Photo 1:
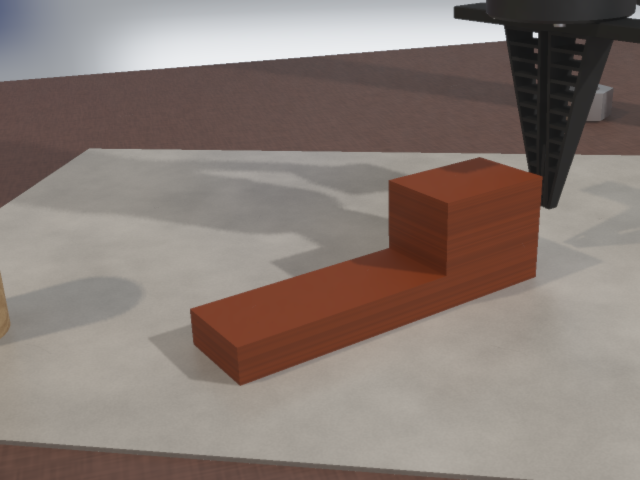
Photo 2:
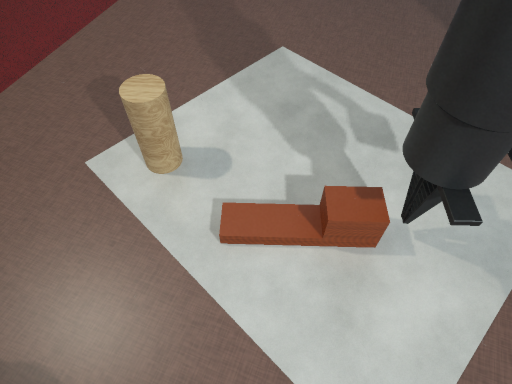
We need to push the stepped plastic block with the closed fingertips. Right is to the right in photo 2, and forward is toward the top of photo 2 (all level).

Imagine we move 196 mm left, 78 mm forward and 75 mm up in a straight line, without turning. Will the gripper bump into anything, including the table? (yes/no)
yes
